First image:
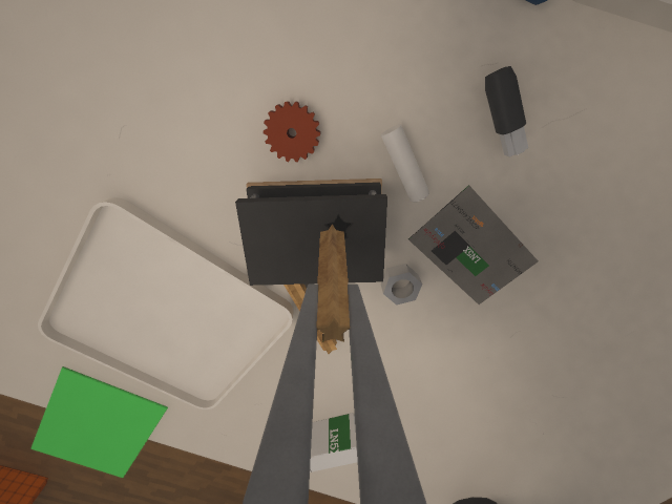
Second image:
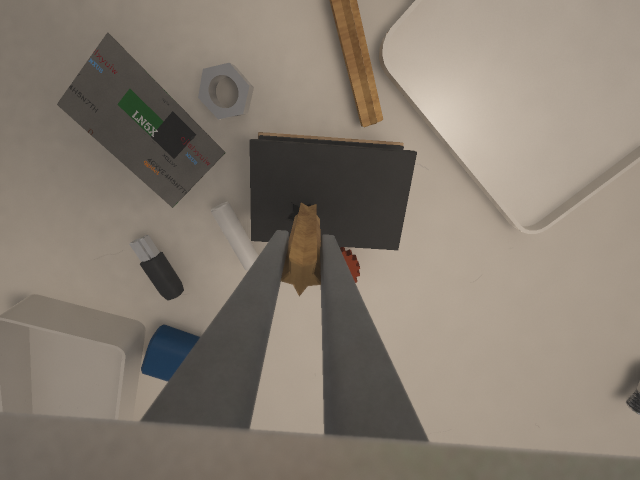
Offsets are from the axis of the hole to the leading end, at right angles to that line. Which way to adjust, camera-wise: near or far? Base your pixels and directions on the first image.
Near.
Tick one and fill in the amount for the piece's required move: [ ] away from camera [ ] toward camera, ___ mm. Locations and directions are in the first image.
Toward camera, 3 mm
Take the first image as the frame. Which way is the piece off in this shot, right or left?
It's off to the left.
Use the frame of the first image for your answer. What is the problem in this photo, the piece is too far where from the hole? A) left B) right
A
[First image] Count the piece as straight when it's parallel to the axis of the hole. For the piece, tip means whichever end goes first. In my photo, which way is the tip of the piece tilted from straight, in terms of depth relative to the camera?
Toward the camera
